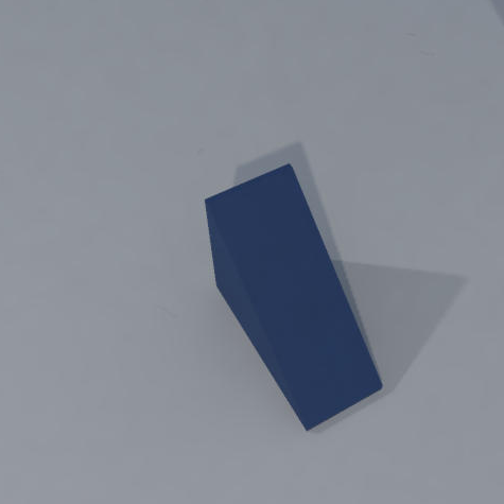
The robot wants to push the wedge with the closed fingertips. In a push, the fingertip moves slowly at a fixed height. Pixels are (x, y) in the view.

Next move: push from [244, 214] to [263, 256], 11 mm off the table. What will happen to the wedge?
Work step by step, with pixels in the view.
In the view, it goes mostly down.
The center of mass is at [282, 290]. Projected to the push's height, it's at [282, 298].
The push's line passes through the center of mass.
Pushing down, through the center of mass, slides it with almost no turn.
Answer: It slides along with almost no turn.
